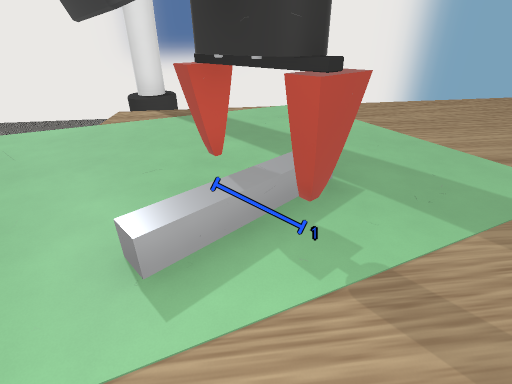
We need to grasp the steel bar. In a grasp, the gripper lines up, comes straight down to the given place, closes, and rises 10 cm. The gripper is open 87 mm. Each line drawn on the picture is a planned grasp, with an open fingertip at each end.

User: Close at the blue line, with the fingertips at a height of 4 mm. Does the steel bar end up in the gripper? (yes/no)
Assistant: yes
